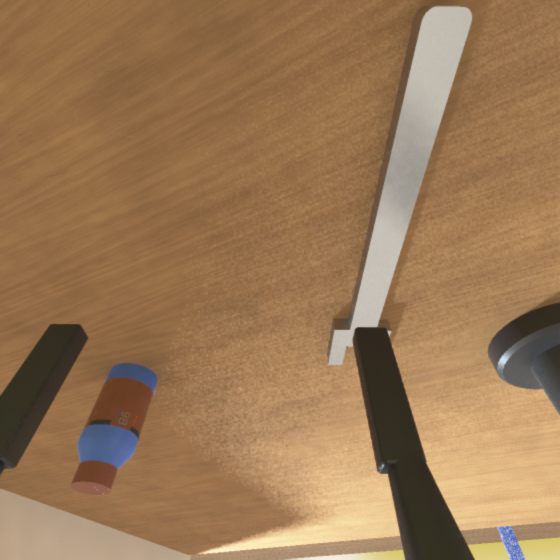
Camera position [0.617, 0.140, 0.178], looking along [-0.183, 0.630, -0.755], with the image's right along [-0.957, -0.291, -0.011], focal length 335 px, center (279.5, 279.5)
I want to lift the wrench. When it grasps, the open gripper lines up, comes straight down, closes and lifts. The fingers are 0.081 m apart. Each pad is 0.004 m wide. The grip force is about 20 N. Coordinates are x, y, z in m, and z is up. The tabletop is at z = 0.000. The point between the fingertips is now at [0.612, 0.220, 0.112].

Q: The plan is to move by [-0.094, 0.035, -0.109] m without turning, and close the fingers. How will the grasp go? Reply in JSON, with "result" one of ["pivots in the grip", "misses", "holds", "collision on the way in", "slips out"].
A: {"result": "holds"}

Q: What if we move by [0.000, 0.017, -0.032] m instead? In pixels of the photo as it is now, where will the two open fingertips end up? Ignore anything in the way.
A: [124, 295] and [323, 297]

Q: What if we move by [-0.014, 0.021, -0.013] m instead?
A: [144, 345] and [358, 347]

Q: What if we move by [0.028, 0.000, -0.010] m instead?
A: [4, 288] and [265, 291]

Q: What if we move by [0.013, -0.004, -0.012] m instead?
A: [59, 284] and [315, 287]

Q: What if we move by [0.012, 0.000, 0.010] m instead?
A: [23, 350] and [318, 353]

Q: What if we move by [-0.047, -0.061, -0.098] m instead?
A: [290, 91] and [477, 93]

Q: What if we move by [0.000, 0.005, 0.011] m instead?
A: [69, 371] and [352, 374]
